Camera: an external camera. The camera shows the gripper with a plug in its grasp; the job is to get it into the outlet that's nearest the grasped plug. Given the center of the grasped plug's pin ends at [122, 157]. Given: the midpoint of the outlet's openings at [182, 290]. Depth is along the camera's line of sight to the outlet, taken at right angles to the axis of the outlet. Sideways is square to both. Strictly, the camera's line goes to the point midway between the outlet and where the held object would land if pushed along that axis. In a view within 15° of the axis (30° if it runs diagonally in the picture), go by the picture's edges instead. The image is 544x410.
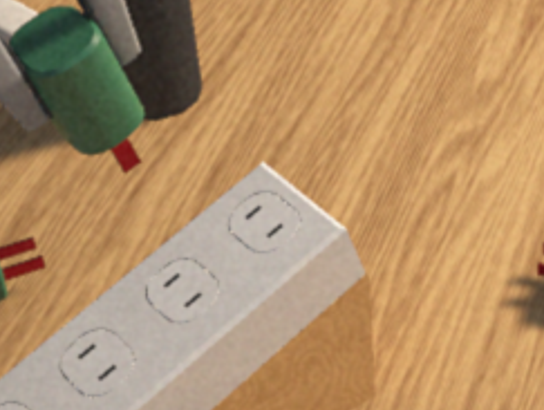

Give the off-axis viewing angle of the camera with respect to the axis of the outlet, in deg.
40.0
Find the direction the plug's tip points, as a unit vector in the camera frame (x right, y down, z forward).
[0.16, 0.62, 0.76]
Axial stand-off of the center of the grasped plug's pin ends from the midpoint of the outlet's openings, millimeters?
68.9 mm
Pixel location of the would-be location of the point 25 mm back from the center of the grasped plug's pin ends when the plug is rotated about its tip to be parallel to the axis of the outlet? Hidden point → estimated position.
[92, 106]
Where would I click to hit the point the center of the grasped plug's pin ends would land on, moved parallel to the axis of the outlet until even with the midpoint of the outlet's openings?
[194, 279]
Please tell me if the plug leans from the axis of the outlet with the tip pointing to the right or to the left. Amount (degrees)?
0.1° left
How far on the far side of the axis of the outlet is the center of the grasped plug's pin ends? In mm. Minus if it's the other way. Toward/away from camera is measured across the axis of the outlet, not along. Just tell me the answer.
1.5
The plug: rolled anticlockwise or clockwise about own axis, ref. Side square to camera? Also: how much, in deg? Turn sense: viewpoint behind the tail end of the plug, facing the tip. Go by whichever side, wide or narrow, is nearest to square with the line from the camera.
11.0° anticlockwise
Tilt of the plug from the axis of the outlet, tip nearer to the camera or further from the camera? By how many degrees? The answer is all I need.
0.2° nearer
